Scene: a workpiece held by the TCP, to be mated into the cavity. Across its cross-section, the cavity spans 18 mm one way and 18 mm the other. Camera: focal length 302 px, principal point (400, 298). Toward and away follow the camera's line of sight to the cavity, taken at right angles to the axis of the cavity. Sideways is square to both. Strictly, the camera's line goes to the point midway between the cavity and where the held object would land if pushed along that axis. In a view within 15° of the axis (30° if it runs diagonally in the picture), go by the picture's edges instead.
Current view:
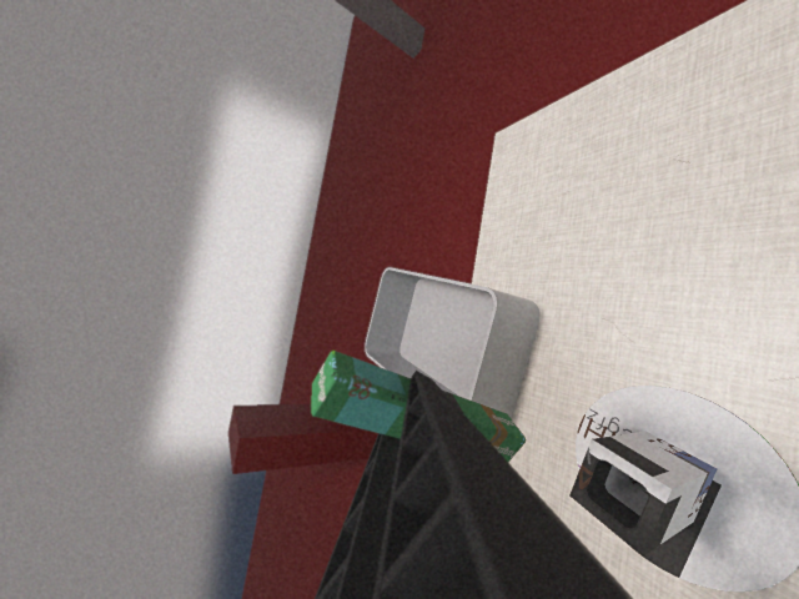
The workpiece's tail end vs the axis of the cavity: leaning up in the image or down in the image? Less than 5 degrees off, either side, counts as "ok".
Up

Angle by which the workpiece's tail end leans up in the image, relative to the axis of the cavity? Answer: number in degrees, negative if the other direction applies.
15
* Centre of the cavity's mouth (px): (614, 492)
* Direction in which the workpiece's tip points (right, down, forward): [0.82, 0.40, 0.41]
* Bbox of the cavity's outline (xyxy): [583, 456, 650, 533]

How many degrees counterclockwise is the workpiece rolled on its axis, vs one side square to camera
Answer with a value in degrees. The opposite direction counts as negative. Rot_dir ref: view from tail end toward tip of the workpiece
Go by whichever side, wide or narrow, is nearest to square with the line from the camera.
-35
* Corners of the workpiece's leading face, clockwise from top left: (506, 413), (526, 440), (505, 465), (487, 437)

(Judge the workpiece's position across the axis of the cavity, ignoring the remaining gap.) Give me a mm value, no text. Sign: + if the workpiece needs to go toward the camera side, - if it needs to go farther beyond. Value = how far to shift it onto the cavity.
14.5

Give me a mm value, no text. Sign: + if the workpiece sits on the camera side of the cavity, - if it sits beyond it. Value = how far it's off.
-14.5
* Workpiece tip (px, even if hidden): (505, 438)

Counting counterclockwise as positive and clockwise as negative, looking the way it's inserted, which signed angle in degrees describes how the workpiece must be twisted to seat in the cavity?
13°

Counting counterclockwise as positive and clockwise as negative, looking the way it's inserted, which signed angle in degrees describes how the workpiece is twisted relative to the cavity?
-13°
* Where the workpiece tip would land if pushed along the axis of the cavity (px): (553, 433)
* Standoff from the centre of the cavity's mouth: 34.6 mm
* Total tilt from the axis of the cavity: 15 degrees
